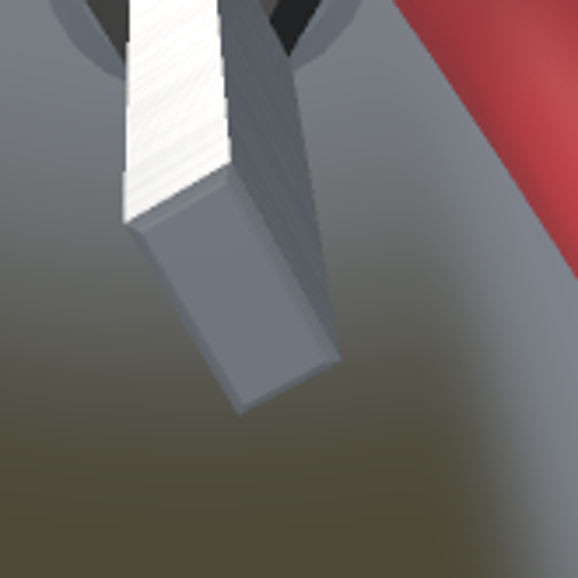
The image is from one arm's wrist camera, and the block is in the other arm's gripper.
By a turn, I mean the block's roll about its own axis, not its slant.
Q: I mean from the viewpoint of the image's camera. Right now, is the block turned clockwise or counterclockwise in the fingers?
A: Counterclockwise
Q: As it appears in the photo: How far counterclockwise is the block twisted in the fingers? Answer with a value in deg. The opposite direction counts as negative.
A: 26
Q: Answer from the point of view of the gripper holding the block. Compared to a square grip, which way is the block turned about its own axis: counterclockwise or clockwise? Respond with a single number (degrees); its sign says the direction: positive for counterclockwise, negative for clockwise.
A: -26
